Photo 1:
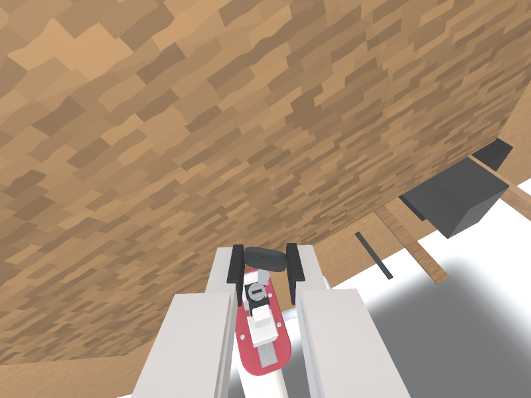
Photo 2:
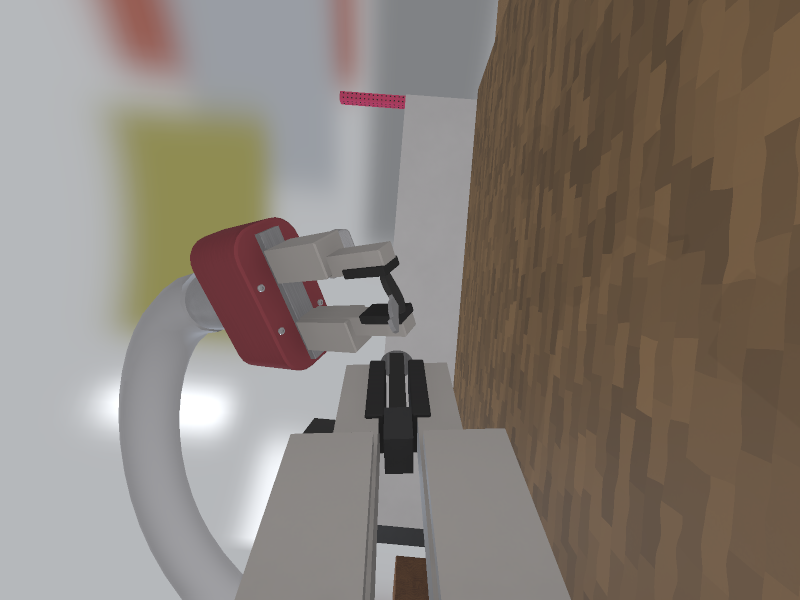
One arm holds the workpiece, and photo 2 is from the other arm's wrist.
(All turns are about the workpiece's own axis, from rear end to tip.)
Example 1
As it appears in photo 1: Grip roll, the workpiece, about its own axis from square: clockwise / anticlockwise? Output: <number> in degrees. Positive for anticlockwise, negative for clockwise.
-12
